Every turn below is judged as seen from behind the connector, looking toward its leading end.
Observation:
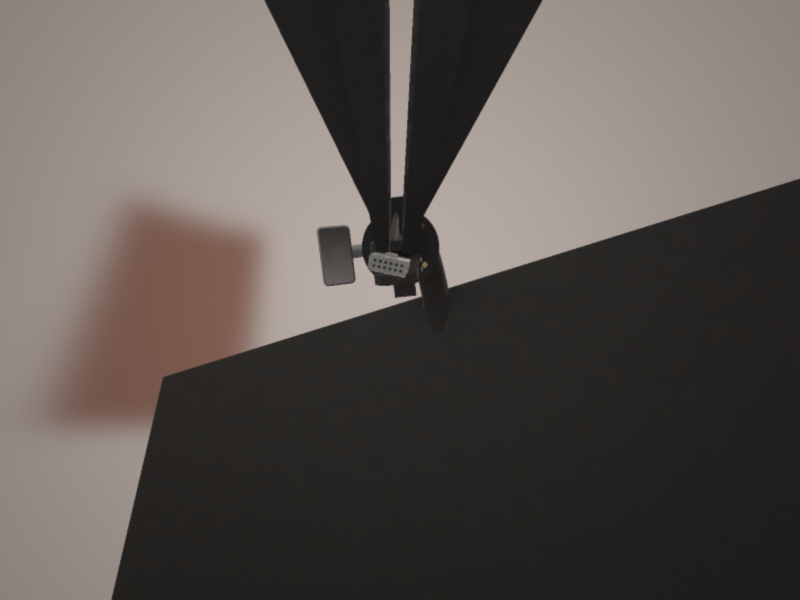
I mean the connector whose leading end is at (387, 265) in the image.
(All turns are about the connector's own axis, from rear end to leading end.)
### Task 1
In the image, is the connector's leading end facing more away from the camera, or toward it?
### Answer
toward
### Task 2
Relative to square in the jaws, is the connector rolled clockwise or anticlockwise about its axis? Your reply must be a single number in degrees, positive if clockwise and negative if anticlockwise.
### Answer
-19
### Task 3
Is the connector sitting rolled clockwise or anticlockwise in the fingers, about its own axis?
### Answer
anticlockwise
